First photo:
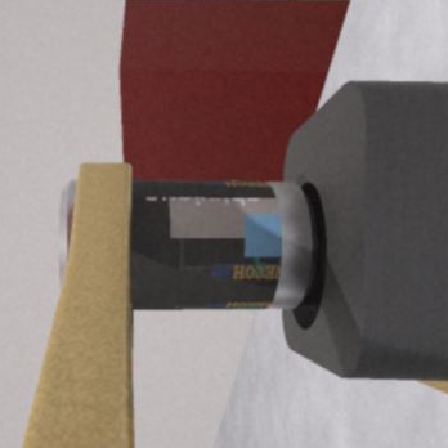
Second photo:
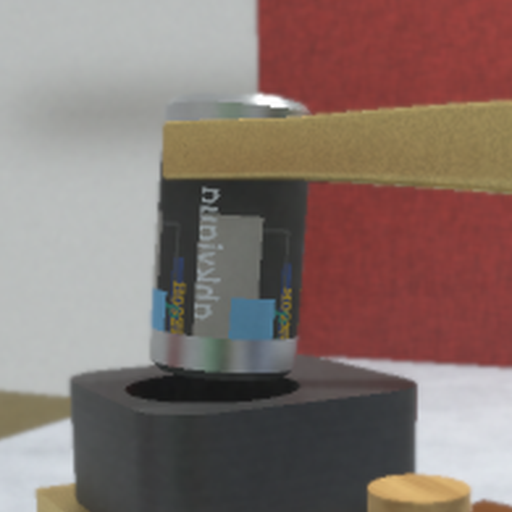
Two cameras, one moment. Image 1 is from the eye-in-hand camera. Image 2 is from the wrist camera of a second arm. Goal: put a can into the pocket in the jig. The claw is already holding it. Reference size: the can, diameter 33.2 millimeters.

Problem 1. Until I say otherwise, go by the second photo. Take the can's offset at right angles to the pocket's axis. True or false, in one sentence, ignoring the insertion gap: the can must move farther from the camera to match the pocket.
False, it must not move farther from the camera.

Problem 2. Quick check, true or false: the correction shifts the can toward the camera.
True

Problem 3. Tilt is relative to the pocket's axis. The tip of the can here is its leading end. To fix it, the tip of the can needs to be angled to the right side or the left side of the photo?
It needs to be angled to the right side.

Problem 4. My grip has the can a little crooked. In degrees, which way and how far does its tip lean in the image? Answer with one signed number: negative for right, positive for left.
5°

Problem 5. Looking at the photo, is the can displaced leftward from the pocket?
No

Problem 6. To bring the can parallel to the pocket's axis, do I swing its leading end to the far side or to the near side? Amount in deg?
Far side, 1 deg

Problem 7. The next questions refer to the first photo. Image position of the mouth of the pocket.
[304, 255]

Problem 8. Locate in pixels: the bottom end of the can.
[296, 245]

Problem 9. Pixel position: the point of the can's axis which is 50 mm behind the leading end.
[105, 245]

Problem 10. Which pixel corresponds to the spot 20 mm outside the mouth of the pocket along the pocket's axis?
[229, 254]

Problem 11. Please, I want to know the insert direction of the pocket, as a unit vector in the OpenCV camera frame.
[1.00, 0.02, -0.02]

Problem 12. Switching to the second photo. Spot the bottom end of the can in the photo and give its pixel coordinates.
[221, 370]

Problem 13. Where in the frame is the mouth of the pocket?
[212, 386]

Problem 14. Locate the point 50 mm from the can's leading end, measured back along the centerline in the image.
[236, 149]

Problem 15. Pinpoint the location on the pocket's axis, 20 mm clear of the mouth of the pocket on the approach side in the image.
[210, 297]

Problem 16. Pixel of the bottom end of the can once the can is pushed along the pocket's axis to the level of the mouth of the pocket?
[221, 383]

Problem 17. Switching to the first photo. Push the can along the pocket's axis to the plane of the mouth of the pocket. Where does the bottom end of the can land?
[307, 245]
